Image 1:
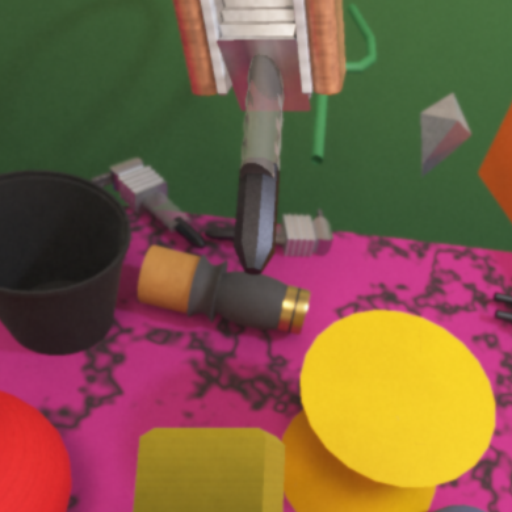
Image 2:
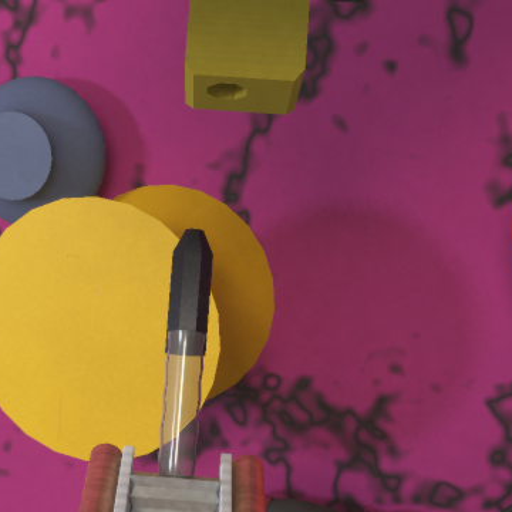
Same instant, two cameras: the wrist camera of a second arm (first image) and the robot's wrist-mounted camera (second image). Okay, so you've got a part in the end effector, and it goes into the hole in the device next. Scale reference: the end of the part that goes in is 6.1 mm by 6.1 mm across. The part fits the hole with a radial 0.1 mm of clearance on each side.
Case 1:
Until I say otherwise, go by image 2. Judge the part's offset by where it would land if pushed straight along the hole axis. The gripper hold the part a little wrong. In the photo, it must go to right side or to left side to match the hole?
Right side
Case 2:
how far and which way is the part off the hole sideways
3.3 mm left
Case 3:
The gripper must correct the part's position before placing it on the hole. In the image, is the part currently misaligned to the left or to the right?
To the left
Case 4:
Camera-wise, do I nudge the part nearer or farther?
farther
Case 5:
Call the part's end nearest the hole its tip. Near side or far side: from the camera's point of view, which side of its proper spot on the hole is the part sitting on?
Near side
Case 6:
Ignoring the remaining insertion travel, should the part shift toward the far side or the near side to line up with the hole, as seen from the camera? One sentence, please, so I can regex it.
It should shift toward the far side.
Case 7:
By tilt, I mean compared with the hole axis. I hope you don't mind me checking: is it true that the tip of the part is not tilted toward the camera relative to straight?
No
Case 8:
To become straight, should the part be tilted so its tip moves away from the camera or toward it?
It should be tilted so its tip moves away from the camera.
